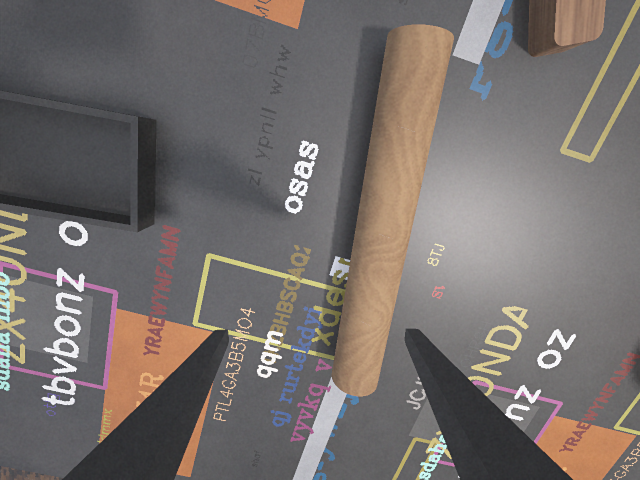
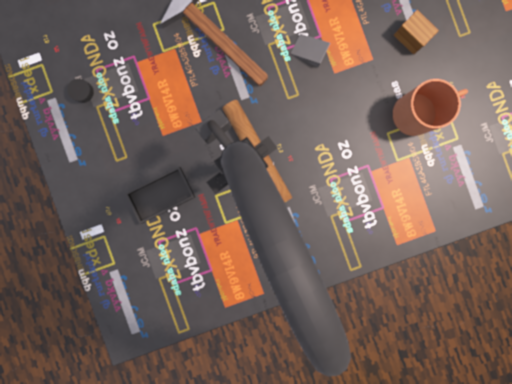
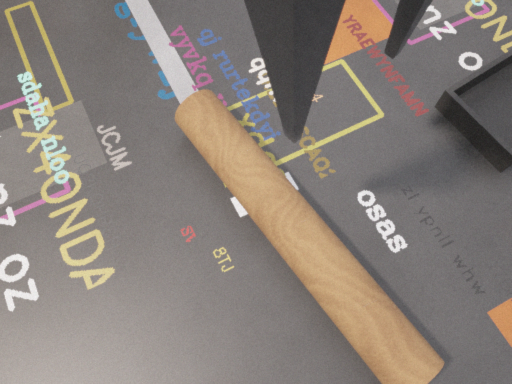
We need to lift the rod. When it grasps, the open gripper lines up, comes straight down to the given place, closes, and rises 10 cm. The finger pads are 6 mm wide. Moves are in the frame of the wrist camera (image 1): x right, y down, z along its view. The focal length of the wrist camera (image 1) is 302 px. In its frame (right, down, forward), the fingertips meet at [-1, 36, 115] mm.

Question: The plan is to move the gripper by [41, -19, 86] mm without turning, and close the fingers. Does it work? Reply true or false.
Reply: true

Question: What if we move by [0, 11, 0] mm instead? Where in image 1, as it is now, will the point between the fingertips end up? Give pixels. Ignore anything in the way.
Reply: [317, 364]

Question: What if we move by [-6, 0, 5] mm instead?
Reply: [303, 330]

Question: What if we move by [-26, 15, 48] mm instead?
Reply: [270, 335]

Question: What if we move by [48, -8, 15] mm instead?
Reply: [428, 306]

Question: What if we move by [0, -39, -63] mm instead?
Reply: [313, 220]
